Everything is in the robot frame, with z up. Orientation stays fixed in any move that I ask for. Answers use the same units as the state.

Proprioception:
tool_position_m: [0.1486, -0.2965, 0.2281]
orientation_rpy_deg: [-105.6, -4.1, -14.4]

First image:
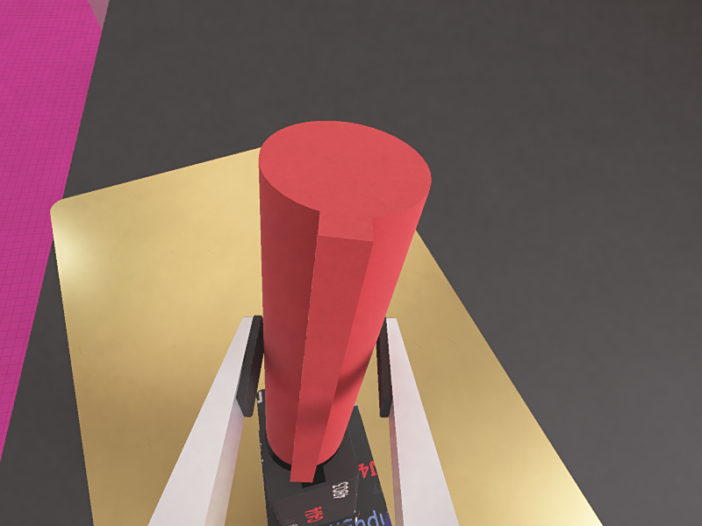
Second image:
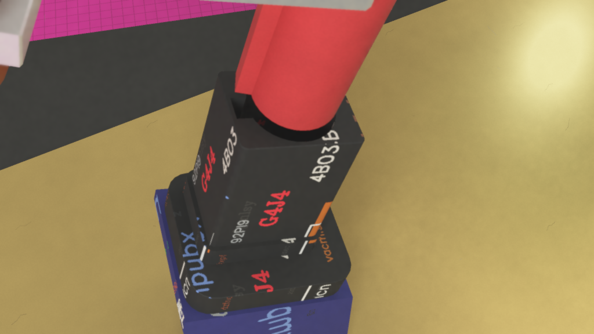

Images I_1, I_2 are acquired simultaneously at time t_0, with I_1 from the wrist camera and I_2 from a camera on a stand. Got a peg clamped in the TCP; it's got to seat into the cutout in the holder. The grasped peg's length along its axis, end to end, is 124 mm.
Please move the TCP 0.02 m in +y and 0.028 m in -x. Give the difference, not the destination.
[-0.0280, 0.0200, 0.0000]
